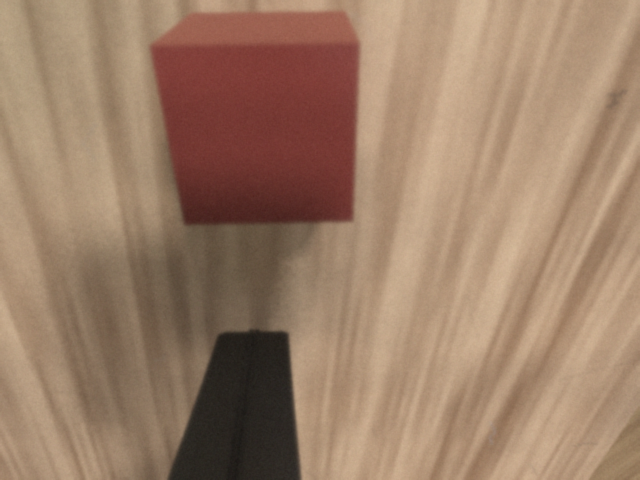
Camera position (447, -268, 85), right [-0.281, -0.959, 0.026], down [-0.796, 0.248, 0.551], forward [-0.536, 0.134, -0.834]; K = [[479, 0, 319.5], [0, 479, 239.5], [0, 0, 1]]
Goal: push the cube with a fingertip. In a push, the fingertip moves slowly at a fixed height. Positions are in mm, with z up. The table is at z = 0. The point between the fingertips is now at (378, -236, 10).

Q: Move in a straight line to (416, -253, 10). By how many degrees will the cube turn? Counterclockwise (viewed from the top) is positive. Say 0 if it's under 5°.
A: 0
